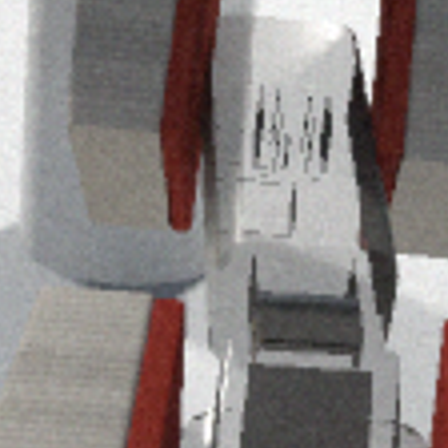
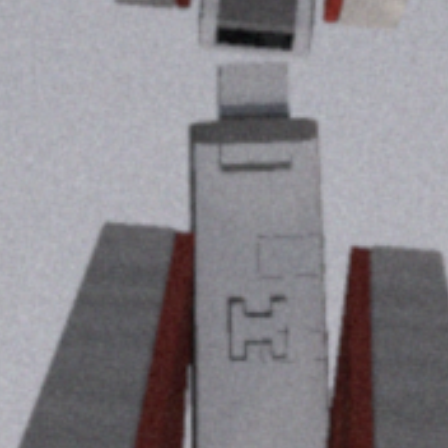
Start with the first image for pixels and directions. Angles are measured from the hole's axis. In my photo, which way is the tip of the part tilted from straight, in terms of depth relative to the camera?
Toward the camera
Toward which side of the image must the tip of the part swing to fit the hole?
Left
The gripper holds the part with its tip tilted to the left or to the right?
The tip is tilted to the right.
